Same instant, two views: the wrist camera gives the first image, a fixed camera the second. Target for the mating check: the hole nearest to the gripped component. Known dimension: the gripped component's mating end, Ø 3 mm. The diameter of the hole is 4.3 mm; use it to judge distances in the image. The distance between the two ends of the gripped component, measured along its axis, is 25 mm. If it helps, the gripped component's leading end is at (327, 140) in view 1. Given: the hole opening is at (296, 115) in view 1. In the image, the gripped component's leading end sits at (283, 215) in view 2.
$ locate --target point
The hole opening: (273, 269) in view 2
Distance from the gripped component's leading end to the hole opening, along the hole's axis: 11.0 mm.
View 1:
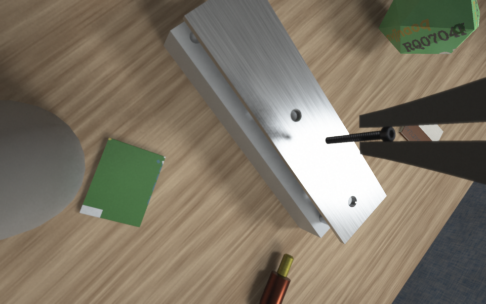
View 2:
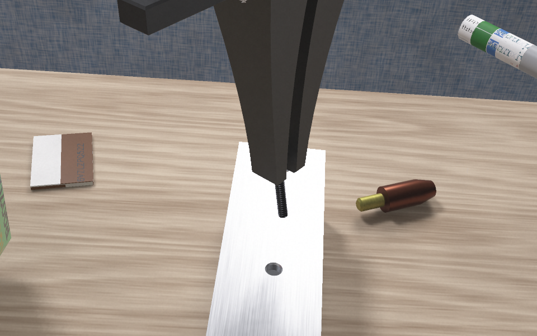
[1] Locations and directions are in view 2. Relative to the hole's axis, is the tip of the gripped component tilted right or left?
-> Right
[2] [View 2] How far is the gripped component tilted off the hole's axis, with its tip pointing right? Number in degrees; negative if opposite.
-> 9
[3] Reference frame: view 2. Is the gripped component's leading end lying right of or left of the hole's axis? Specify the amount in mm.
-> Right, 1.0 mm
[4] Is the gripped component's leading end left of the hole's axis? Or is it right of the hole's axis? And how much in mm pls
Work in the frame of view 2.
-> Right, 1.0 mm
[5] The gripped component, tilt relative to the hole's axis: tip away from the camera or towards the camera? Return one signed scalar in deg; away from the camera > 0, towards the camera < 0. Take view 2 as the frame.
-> -2
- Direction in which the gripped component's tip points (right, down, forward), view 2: [0.09, 0.78, 0.61]
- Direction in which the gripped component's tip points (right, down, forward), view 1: [-0.52, 0.05, 0.85]
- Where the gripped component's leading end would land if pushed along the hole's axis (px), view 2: (280, 240)
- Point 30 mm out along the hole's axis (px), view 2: (281, 194)
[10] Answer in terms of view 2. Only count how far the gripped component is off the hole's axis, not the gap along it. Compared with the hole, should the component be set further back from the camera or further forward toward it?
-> Further forward
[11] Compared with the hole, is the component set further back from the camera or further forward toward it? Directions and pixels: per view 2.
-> Further back
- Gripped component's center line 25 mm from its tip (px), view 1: (391, 133)
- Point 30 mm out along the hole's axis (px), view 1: (351, 107)
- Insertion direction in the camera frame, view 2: [-0.07, 0.76, 0.65]
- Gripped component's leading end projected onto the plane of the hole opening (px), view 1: (309, 140)
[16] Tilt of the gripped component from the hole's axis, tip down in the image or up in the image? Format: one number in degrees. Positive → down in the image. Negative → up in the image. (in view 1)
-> 4
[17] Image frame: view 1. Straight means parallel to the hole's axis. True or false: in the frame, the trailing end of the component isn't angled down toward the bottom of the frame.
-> True
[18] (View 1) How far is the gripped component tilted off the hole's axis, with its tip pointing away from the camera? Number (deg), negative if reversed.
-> -9
